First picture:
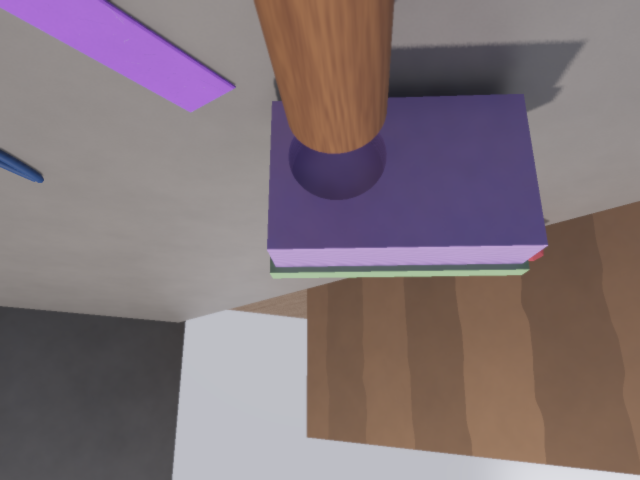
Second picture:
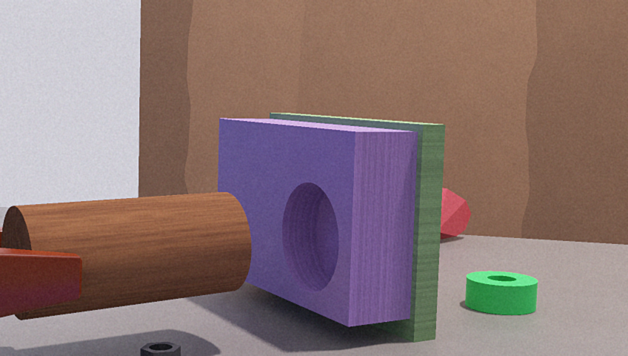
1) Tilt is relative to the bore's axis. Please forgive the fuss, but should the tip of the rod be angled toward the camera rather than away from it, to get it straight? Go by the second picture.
Yes
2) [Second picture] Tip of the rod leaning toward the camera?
No
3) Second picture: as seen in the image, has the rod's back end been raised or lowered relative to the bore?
it's been lowered.
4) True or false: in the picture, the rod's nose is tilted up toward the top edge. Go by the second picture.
True
